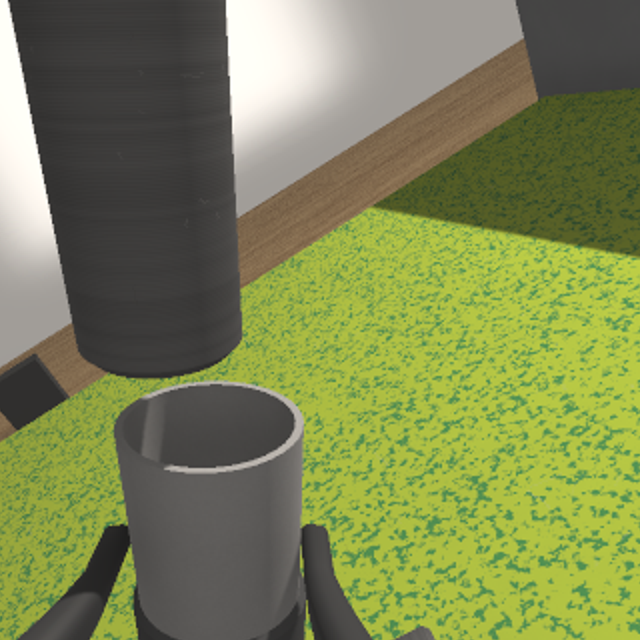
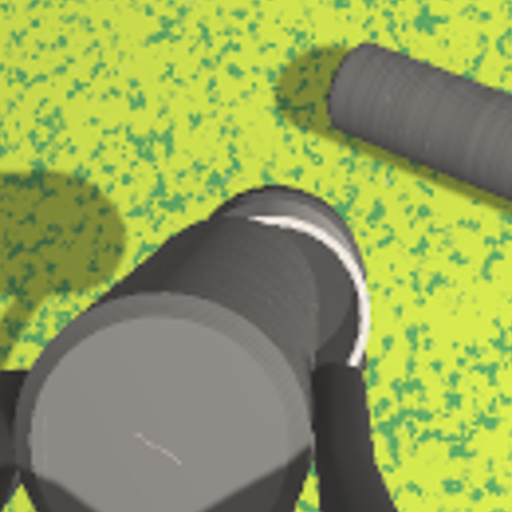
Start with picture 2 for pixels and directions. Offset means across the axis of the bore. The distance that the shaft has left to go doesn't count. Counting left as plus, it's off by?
5.9 mm
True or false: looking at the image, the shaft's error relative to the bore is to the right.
False
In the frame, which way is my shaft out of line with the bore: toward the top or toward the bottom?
top
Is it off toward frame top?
Yes
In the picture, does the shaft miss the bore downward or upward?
It misses upward in the picture.
